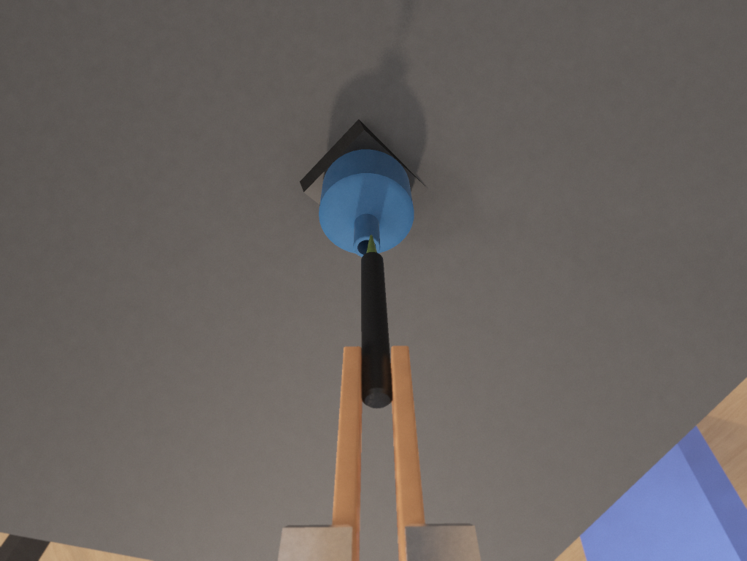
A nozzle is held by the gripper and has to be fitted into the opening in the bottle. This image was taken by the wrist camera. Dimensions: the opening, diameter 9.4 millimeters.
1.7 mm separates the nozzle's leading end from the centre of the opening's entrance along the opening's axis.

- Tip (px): [371, 235]
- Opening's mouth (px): [366, 247]
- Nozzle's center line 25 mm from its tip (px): [372, 266]
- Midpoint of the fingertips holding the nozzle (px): [376, 363]
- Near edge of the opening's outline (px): [366, 240]
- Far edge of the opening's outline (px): [367, 255]
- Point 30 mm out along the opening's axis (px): [367, 287]
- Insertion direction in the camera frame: [-0.02, -0.65, 0.76]
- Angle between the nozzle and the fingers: 1°
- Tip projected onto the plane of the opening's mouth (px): [371, 233]
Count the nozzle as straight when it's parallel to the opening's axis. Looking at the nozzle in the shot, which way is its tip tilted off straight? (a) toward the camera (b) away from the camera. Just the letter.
b
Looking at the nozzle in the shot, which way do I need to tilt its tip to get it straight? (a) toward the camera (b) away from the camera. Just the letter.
a
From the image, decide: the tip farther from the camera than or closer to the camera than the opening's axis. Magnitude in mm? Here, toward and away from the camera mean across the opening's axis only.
8 mm closer
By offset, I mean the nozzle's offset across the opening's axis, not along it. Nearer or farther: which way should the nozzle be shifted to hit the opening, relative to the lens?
Farther
